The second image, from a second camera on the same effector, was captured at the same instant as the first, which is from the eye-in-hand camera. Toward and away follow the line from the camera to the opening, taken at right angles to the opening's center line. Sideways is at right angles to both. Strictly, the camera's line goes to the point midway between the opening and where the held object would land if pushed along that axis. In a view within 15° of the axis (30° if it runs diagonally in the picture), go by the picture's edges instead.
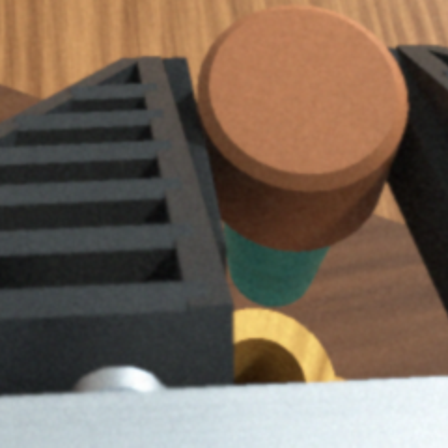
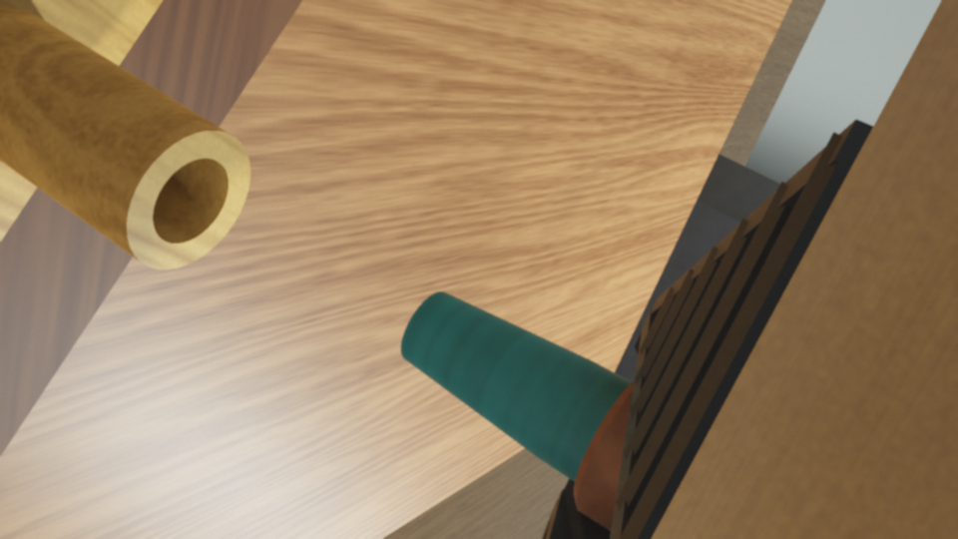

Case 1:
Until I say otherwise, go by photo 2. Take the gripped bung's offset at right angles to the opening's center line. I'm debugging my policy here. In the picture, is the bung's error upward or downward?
Upward
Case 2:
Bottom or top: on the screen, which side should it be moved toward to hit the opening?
bottom
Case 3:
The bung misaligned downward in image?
No
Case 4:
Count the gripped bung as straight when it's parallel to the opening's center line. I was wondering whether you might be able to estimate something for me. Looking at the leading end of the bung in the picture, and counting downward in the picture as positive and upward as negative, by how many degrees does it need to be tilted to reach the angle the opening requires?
-2°
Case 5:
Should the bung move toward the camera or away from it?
toward
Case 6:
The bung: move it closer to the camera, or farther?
Closer
